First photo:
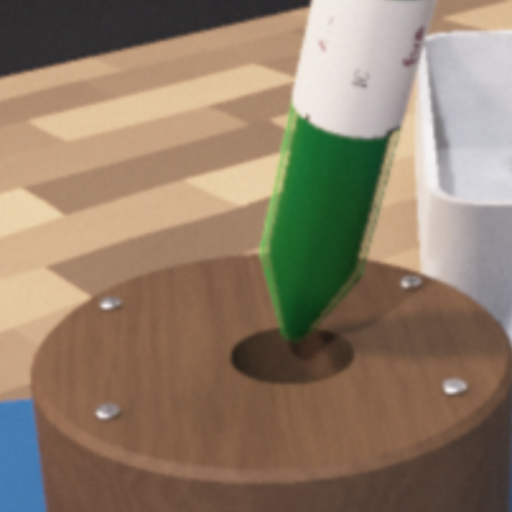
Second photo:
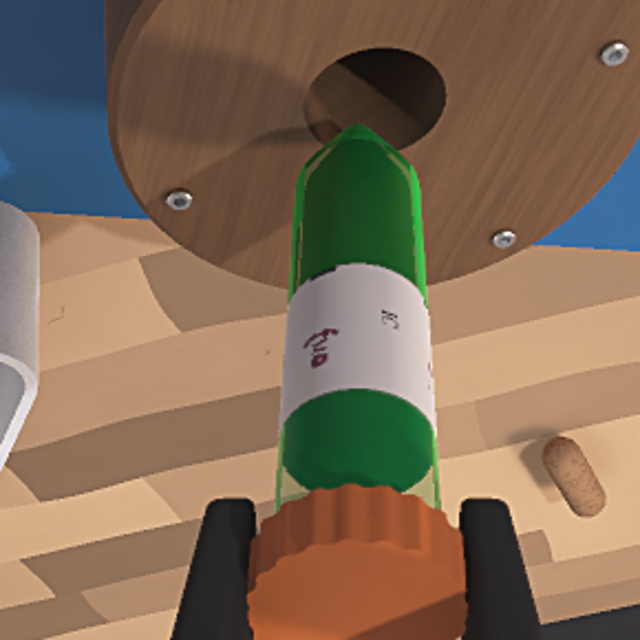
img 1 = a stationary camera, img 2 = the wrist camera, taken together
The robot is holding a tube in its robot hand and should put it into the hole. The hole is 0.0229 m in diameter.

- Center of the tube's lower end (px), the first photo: [294, 334]
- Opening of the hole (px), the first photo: [292, 354]
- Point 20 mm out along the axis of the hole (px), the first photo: [289, 253]
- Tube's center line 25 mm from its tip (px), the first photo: [320, 223]
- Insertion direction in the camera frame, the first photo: [0.05, 0.89, 0.46]
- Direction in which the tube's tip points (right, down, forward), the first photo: [-0.15, 0.78, 0.61]
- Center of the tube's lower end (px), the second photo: [357, 136]
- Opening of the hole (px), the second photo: [375, 104]
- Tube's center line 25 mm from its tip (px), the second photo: [357, 223]
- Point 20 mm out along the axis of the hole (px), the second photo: [393, 198]
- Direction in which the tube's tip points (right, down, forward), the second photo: [0.00, -0.68, 0.73]
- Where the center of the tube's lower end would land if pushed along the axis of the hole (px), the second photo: [356, 133]
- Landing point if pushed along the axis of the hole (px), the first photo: [294, 338]

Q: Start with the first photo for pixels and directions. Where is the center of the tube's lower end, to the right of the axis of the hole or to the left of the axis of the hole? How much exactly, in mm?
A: 0 mm

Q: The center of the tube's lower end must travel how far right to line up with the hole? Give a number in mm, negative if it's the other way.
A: 0

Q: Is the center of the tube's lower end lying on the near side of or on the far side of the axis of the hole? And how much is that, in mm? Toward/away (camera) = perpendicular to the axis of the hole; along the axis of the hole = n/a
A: Far side, 6 mm

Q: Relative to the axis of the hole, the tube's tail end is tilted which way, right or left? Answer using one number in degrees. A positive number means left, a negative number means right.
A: -12

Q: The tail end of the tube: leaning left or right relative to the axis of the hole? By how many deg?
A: Right, 12°

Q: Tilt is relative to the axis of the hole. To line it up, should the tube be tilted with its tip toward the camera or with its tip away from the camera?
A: Tilt it 11° with its tip toward the camera.

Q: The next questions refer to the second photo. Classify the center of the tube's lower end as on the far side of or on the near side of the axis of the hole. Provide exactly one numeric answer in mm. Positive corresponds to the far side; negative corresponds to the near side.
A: 5

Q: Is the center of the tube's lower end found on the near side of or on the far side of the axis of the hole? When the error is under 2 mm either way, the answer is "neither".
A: Far side
